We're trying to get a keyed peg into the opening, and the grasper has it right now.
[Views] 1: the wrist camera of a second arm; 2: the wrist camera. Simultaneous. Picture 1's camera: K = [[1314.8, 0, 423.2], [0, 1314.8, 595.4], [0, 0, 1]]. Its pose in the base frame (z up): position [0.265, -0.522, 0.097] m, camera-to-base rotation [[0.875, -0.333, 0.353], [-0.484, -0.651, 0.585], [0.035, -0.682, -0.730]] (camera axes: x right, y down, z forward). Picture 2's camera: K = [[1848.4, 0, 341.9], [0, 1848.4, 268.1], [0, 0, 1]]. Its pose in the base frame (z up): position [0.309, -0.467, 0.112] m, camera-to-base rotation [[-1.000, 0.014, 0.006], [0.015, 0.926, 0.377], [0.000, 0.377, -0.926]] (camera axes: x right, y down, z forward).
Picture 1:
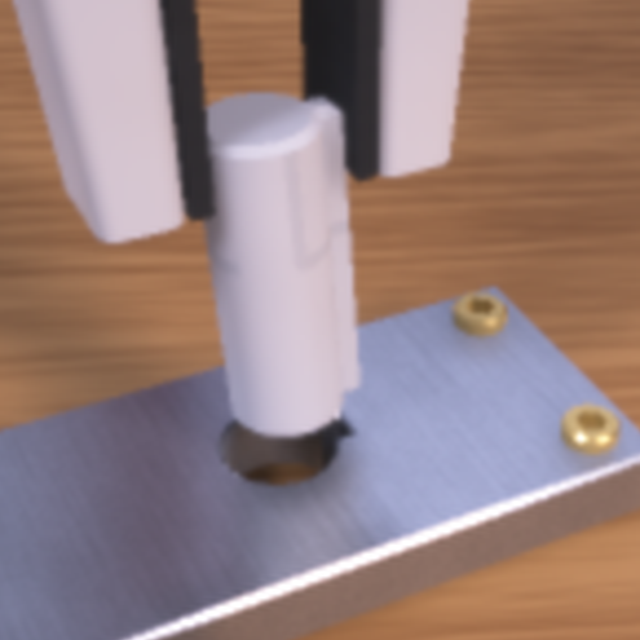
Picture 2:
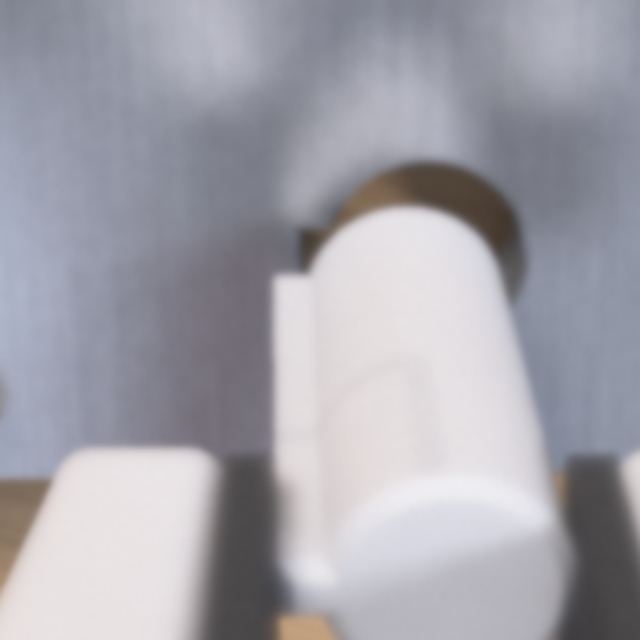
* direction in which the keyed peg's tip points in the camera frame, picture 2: [-0.04, -0.42, 0.91]
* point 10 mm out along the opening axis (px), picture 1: (274, 365)
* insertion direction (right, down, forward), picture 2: [0.00, -0.38, 0.93]

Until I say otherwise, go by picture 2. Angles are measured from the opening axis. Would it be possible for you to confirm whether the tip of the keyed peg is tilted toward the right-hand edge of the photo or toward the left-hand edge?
It is tilted toward the left-hand edge.
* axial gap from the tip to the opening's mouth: 3.8 mm

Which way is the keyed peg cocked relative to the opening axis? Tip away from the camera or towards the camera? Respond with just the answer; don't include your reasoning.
towards

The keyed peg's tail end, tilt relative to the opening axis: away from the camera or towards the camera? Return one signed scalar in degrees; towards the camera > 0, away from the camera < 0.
-3
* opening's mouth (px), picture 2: (426, 256)
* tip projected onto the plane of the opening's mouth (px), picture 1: (289, 435)
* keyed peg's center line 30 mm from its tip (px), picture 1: (254, 122)
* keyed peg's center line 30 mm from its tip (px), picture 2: (449, 590)

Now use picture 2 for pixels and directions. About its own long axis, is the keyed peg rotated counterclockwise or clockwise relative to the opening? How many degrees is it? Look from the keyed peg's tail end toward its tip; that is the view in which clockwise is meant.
clockwise, 1°

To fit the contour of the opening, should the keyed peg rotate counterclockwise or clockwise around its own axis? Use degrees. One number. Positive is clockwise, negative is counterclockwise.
-1
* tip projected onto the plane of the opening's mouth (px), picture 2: (401, 267)
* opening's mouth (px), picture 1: (279, 444)
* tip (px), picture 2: (403, 292)
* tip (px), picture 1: (288, 406)
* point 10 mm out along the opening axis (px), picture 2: (434, 323)

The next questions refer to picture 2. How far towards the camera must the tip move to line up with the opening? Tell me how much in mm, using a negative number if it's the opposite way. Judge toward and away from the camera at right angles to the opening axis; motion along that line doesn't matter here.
+0.6

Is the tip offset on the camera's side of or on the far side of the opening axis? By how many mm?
far side, 0.6 mm

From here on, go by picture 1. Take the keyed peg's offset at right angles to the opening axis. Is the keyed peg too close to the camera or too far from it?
Too far
